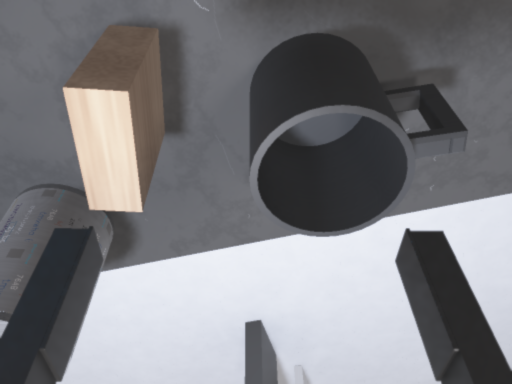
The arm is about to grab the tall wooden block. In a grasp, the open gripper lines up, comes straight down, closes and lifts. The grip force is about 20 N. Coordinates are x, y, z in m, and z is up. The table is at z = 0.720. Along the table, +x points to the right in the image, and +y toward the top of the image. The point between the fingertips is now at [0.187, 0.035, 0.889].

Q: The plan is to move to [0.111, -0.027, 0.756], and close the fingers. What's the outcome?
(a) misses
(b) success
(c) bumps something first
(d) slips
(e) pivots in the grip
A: b

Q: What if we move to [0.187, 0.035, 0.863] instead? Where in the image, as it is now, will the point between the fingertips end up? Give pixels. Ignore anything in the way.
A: [250, 177]

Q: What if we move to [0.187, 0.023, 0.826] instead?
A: [250, 142]

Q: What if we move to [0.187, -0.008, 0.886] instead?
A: [251, 335]

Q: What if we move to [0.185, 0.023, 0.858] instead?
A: [244, 197]

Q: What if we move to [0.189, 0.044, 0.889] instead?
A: [258, 213]

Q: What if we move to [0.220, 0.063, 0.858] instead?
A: [378, 78]

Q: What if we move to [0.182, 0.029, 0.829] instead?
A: [235, 133]
